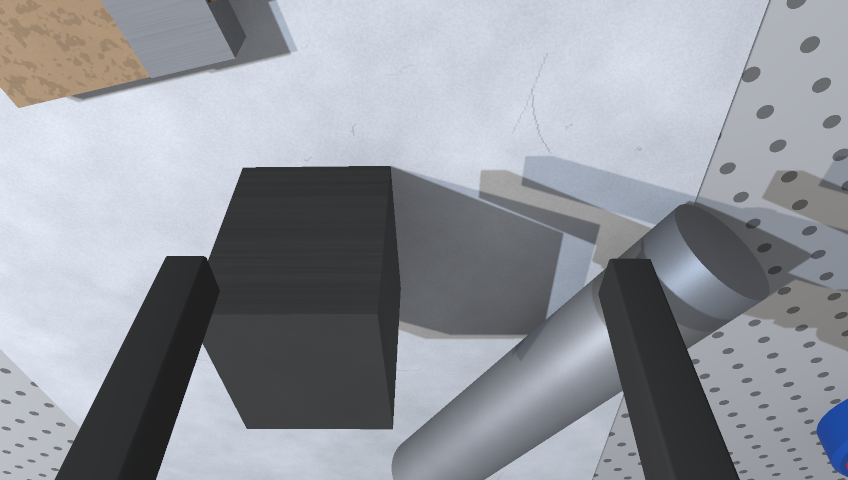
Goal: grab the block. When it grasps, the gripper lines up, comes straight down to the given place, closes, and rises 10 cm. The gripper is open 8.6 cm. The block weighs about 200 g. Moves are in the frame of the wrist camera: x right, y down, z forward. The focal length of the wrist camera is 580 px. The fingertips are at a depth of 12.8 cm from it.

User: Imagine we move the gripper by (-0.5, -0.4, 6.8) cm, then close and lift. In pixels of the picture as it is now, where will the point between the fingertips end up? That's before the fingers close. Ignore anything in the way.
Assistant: (398, 251)

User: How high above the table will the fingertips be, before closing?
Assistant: 2.4 cm

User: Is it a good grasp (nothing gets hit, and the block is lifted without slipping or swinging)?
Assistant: No

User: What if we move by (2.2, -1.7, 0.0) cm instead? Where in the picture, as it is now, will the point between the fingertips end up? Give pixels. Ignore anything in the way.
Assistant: (509, 198)

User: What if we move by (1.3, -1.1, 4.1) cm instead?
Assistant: (456, 230)

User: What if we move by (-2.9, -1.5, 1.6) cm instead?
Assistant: (293, 213)

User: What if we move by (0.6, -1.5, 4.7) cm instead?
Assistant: (433, 215)

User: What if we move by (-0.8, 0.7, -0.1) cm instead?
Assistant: (368, 309)

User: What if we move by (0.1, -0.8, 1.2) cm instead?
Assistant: (411, 237)
